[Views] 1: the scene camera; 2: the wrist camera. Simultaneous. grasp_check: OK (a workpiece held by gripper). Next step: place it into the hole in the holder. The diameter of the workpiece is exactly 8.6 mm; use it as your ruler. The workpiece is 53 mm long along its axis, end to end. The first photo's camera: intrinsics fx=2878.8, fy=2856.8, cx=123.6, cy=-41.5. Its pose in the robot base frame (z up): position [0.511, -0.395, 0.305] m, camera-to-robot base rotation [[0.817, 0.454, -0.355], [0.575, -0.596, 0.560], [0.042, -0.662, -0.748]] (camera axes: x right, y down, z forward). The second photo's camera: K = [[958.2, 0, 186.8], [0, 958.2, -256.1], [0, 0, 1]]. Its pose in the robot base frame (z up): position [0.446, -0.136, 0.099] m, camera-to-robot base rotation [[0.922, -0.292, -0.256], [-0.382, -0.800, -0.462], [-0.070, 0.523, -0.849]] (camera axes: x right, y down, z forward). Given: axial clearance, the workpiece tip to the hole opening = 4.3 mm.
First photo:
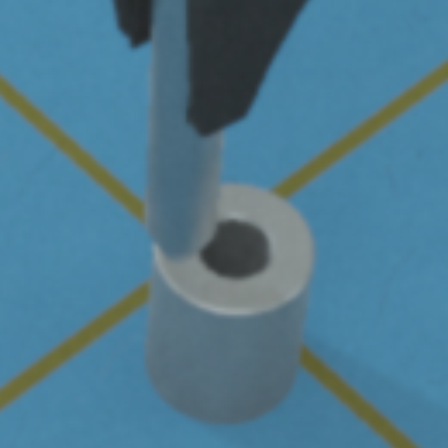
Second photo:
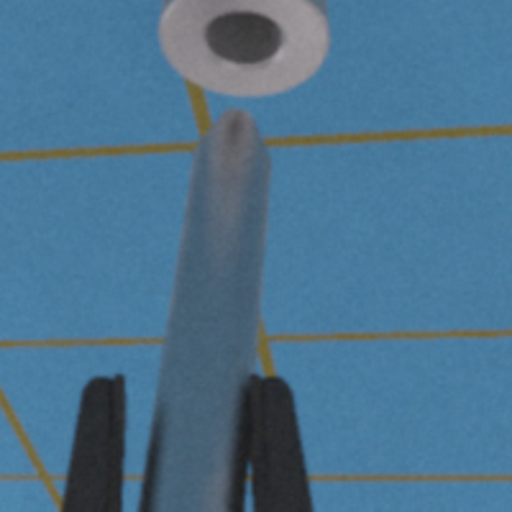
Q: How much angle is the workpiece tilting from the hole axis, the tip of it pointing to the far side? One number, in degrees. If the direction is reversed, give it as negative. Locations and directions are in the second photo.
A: 1
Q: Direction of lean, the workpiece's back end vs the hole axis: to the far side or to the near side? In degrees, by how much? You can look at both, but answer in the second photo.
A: 1° to the near side
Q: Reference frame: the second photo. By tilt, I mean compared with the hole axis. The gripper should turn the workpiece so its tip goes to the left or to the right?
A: So the tip goes to the left.
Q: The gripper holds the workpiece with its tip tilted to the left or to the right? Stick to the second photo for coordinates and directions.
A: The tip is tilted to the right.
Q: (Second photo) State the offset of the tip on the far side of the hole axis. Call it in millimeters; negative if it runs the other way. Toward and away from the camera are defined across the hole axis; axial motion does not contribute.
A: 8.0
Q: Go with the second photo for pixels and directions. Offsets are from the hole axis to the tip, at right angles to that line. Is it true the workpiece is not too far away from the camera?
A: No
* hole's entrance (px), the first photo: (235, 246)
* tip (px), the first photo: (179, 250)
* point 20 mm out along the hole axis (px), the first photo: (247, 144)
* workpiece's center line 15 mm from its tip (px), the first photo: (184, 166)
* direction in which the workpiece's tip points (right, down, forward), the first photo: [-0.02, 0.72, 0.70]
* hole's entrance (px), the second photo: (243, 42)
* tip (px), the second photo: (237, 120)
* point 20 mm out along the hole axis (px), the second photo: (239, 206)
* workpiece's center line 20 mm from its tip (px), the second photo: (216, 293)
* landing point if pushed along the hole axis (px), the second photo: (238, 88)
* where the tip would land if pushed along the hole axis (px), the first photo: (177, 271)
